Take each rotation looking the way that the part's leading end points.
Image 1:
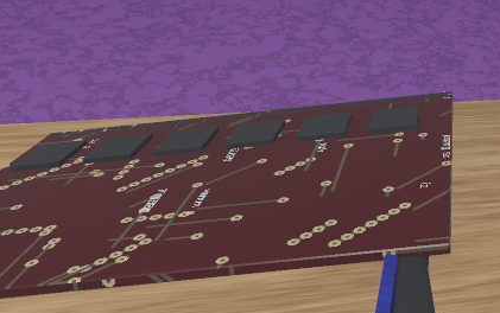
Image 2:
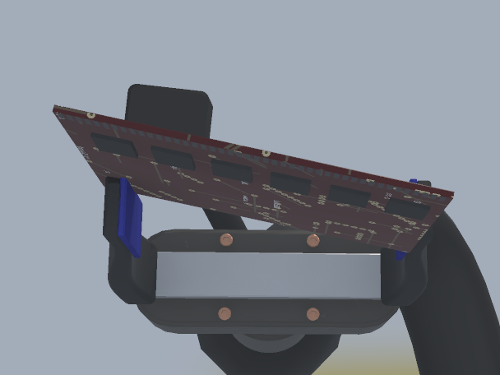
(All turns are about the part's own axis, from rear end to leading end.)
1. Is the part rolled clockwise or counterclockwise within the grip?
Counterclockwise
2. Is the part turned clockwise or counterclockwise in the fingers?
Counterclockwise
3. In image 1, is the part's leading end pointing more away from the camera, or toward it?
Away
